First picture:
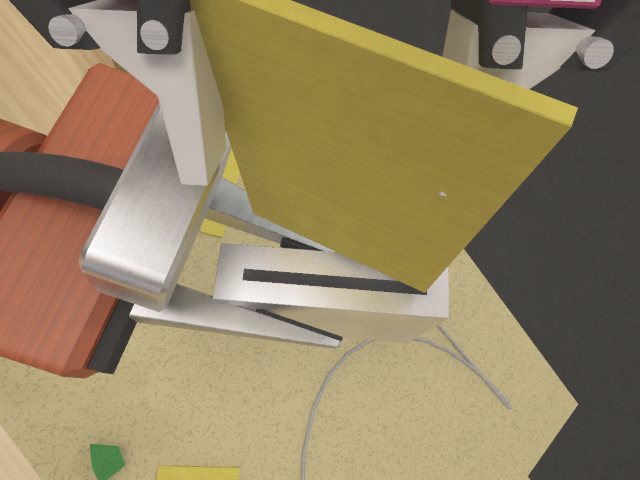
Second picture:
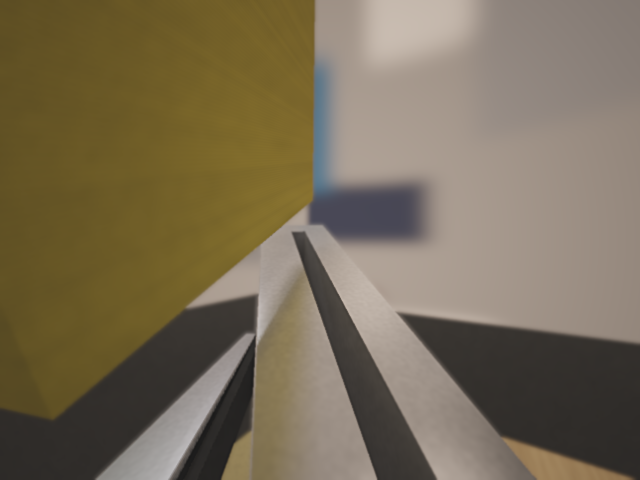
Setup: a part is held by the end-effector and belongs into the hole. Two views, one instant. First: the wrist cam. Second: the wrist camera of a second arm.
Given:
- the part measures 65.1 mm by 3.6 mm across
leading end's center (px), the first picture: (338, 247)
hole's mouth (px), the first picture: (334, 281)
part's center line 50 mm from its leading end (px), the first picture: (346, 178)
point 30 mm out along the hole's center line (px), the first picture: (338, 257)
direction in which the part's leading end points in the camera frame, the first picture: [0.00, 0.35, 0.94]
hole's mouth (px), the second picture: (319, 279)
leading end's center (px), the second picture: (265, 232)
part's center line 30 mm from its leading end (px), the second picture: (254, 17)
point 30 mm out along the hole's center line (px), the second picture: (327, 103)
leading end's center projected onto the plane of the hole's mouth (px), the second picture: (266, 281)
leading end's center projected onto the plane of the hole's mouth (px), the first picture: (337, 255)

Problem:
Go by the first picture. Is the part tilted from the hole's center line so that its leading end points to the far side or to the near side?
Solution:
near side

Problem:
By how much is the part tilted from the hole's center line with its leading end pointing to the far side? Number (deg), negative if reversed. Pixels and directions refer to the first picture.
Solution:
-1.6

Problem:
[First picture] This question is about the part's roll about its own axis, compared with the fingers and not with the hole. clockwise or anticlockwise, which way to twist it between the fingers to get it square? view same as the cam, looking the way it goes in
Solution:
anticlockwise

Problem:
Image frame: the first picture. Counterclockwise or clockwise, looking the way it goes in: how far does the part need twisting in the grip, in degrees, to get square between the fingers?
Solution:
counterclockwise, 23.8 degrees

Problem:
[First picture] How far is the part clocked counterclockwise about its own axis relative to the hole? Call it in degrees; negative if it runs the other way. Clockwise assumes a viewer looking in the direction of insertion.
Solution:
-21.6

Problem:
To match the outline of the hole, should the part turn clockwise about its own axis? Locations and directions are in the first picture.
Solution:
no

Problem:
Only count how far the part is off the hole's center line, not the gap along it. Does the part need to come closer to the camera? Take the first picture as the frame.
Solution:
Yes.

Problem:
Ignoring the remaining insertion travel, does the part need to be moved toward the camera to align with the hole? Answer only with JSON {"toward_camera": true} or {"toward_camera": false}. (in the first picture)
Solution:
{"toward_camera": true}
